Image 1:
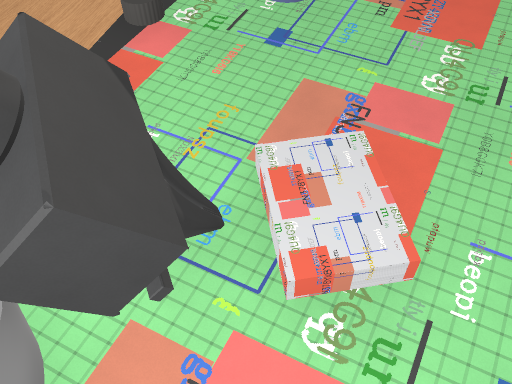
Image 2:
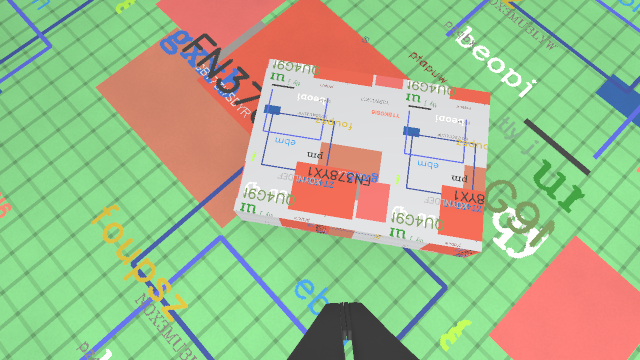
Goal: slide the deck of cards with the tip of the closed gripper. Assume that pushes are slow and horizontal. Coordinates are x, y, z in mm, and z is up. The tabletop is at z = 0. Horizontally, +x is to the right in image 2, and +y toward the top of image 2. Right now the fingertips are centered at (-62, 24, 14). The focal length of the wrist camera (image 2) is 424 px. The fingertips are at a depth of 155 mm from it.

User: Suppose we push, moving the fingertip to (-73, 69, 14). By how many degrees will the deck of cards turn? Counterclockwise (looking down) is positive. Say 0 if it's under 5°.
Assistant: -14

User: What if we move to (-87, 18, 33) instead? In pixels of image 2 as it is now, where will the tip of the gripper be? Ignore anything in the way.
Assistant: (268, 325)

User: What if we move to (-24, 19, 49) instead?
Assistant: (487, 325)
